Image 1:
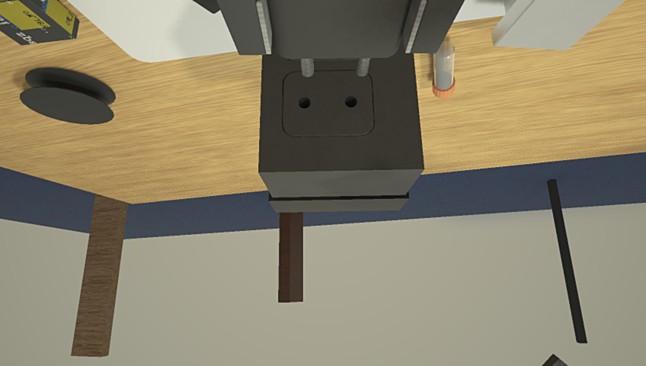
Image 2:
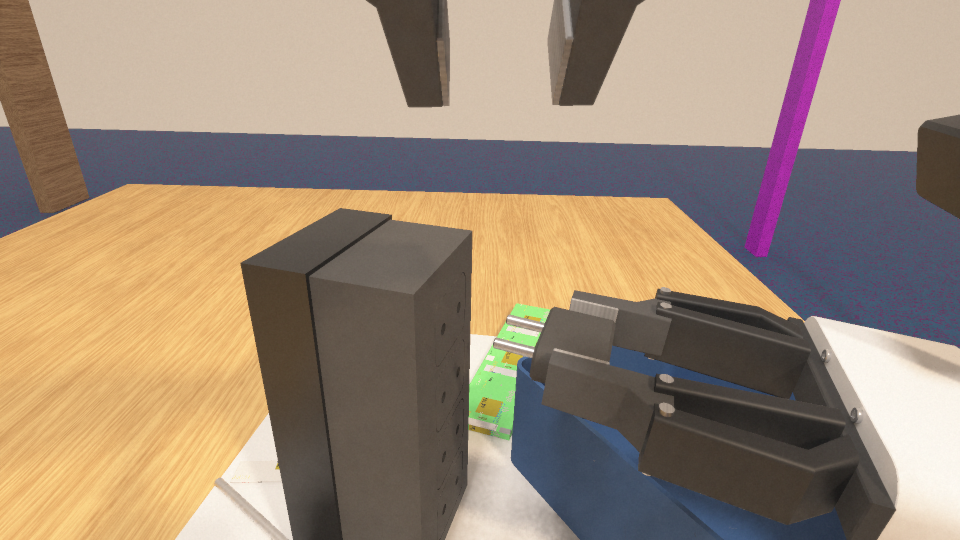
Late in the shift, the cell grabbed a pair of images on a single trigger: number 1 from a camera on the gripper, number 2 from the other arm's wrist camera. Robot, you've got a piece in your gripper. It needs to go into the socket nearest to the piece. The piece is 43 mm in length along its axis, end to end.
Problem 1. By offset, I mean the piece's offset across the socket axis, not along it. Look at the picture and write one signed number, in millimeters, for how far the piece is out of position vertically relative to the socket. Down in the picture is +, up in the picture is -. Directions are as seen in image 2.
+1 mm
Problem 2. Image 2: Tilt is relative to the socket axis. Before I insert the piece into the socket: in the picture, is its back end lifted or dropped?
Dropped
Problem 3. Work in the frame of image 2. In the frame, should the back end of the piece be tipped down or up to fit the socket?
up
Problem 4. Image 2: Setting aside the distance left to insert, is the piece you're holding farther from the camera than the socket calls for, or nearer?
Nearer
